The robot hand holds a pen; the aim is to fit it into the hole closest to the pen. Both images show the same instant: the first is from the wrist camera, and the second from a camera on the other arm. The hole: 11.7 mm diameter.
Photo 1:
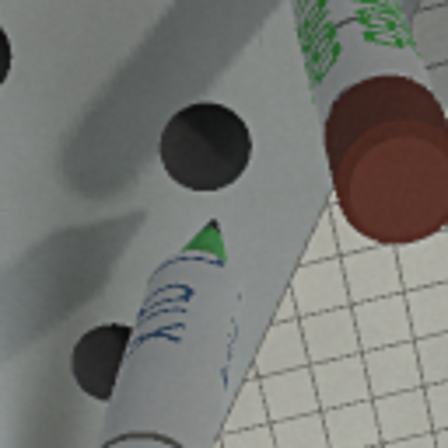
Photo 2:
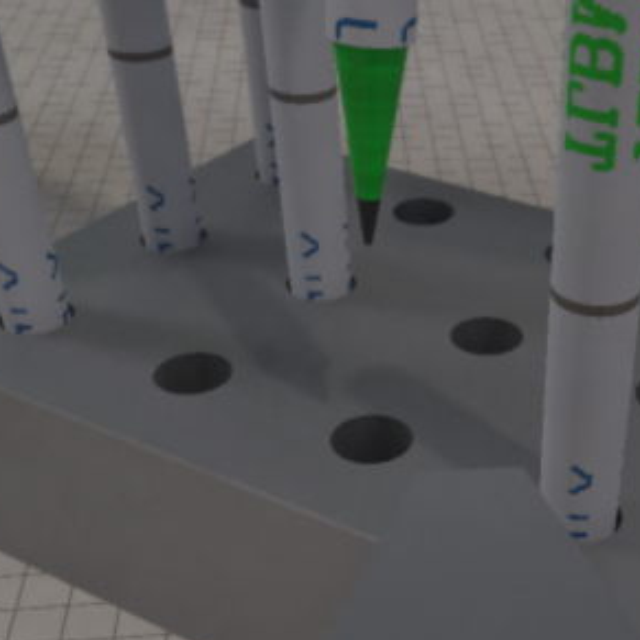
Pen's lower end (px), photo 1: [213, 223]
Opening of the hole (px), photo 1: [205, 147]
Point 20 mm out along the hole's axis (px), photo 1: [210, 203]
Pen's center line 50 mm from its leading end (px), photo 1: [168, 395]
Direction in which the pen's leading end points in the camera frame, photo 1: [0.11, -0.51, 0.85]
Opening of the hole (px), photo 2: [371, 438]
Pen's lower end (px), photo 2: [368, 244]
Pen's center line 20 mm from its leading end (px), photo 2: [370, 74]
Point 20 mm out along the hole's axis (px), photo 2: [363, 313]
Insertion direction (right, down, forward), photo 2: [-0.03, 0.76, 0.65]
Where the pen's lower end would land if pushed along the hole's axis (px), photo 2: [379, 439]
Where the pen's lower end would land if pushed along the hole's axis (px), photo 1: [205, 138]
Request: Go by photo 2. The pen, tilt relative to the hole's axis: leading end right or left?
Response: Left
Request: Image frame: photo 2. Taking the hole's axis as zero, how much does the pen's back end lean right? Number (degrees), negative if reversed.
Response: 4
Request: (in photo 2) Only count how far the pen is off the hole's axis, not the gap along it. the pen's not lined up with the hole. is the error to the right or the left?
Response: to the right
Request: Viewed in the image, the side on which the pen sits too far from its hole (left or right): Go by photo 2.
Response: Right
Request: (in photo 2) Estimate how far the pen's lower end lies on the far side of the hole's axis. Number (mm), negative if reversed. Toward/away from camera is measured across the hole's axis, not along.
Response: -0.3
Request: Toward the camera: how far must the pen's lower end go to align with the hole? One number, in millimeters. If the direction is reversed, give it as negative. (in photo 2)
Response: -0.3
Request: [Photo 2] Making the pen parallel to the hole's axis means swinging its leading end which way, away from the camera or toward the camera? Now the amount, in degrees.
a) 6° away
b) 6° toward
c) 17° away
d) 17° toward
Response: a
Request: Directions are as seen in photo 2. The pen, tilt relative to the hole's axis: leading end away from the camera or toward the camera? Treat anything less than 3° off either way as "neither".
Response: Toward
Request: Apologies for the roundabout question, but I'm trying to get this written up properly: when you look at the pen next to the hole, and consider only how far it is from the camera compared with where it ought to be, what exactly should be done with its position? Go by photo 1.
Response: Move it farther from the camera
